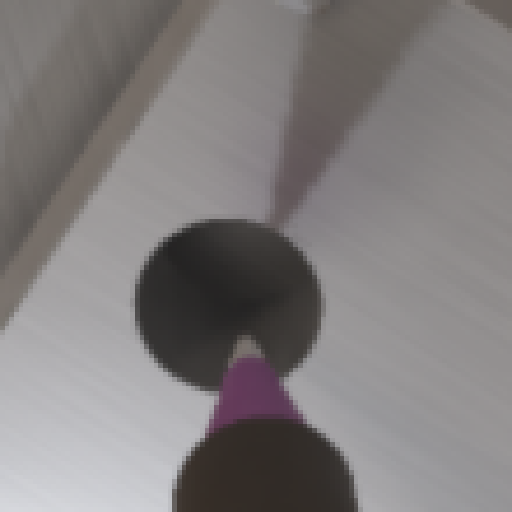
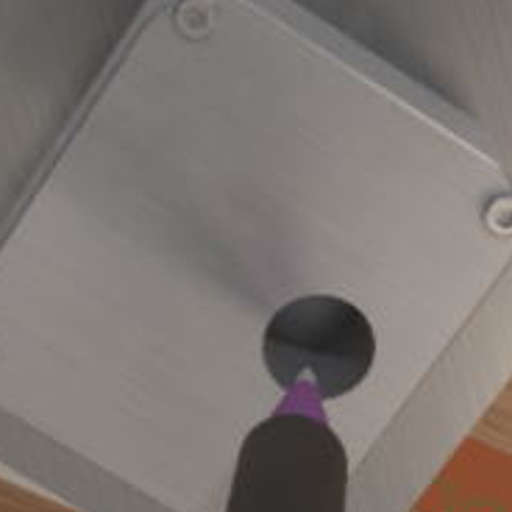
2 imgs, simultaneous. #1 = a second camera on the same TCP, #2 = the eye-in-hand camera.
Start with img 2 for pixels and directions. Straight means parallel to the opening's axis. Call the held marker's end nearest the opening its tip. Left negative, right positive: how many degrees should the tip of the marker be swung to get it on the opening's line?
-5.8°
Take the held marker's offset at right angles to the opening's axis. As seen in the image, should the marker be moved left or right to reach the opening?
Right
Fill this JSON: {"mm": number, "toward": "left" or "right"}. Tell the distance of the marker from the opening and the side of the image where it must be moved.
{"mm": 2.1, "toward": "right"}
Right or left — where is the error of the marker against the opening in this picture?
Left
